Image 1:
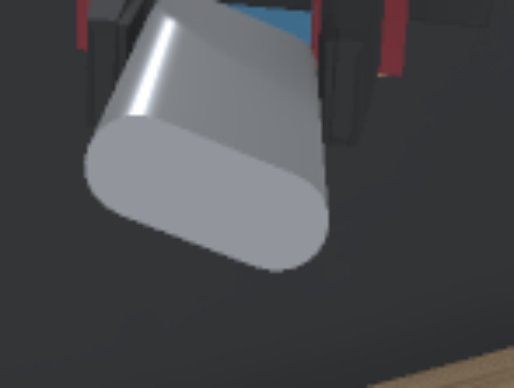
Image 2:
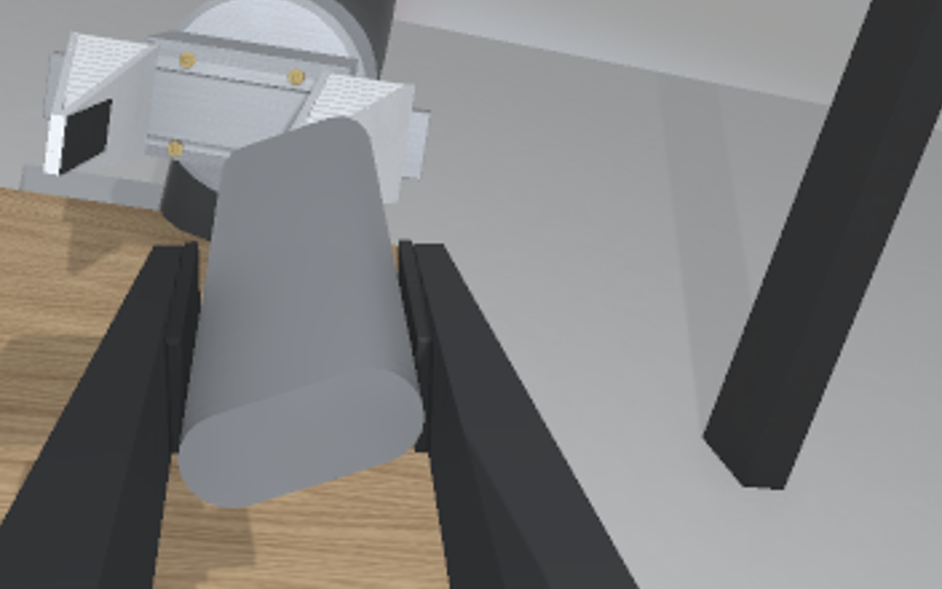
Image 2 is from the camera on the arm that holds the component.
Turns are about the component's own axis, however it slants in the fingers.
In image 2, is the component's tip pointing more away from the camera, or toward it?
away

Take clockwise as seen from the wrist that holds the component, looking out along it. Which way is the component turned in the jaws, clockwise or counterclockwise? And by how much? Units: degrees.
counterclockwise, 19°
